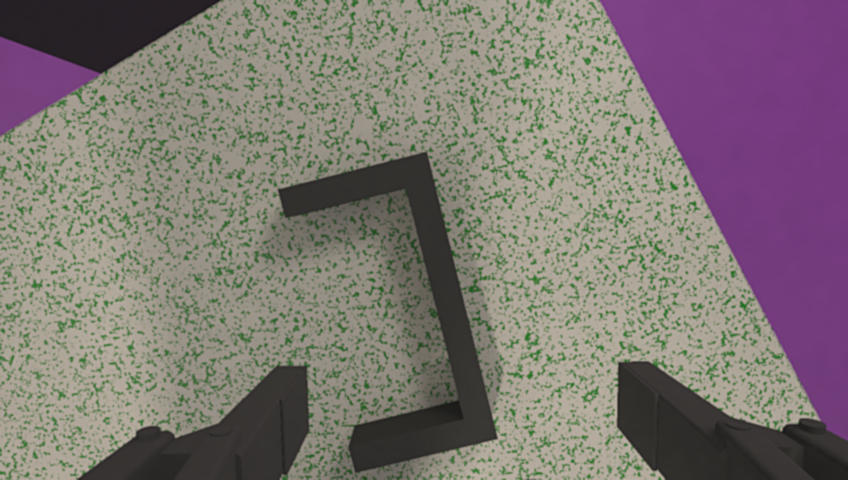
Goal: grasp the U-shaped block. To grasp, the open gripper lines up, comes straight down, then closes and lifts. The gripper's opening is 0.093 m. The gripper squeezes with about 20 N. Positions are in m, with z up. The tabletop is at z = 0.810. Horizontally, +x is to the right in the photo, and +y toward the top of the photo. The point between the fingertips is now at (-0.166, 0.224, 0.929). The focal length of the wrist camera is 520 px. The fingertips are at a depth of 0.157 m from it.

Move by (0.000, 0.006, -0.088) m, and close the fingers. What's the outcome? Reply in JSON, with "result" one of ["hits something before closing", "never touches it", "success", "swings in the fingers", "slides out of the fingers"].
{"result": "never touches it"}

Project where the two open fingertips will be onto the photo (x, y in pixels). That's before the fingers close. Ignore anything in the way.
(351, 311) and (549, 309)

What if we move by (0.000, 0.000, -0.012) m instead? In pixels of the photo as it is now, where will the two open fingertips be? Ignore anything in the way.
(317, 383) and (603, 379)

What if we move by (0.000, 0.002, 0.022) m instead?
(289, 422) and (648, 417)
